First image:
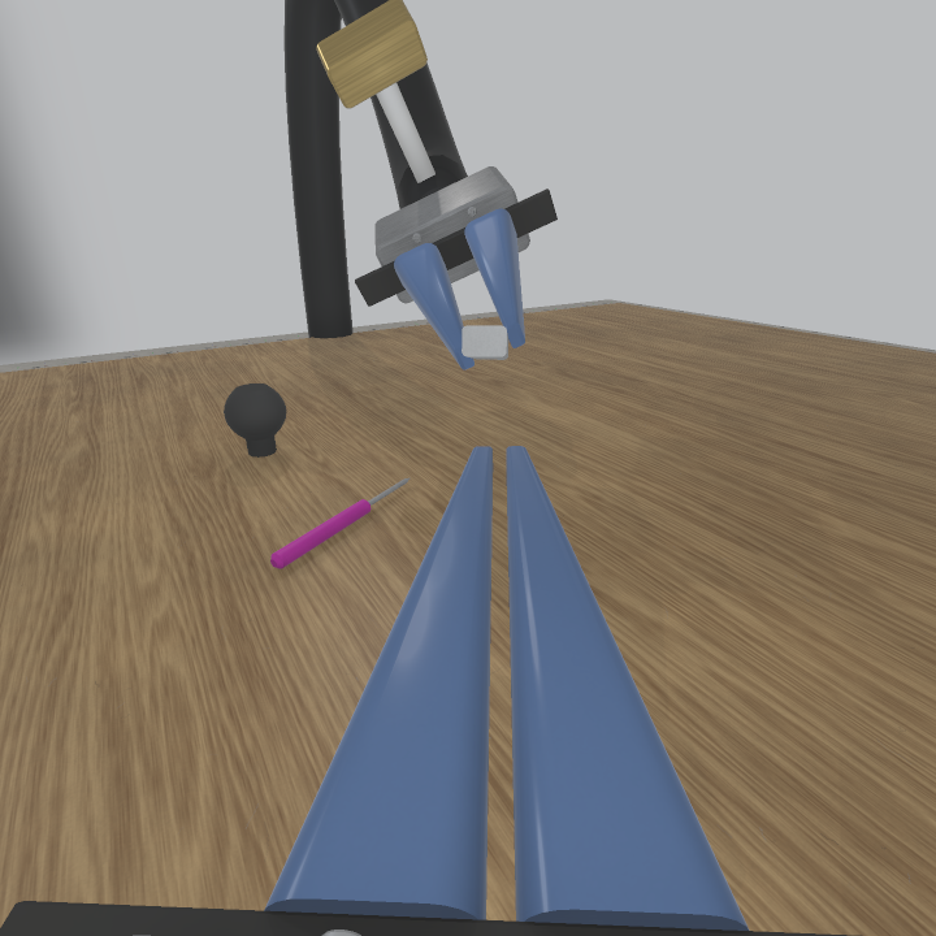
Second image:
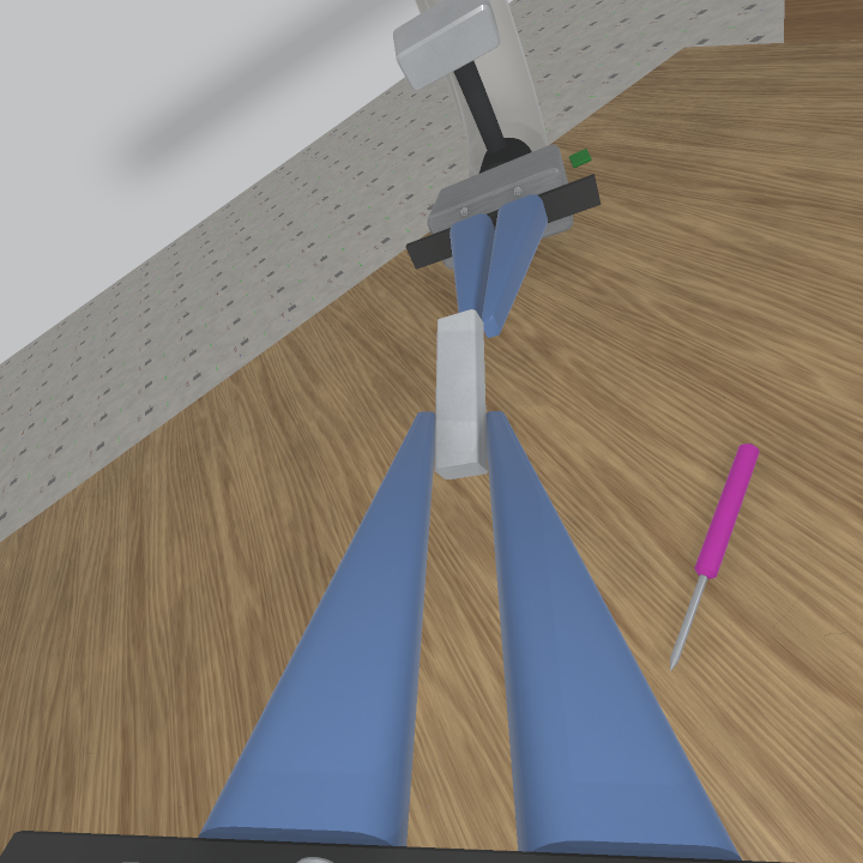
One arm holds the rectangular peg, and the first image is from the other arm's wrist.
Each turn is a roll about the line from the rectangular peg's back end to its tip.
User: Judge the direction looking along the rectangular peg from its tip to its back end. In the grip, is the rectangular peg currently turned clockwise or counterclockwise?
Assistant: clockwise
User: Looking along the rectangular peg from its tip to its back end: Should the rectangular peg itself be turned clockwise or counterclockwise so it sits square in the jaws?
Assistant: counterclockwise
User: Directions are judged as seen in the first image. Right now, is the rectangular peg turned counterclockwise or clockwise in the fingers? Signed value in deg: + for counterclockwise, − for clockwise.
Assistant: -24
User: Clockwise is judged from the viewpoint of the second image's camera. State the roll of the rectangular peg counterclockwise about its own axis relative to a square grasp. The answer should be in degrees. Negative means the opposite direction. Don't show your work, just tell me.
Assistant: +24
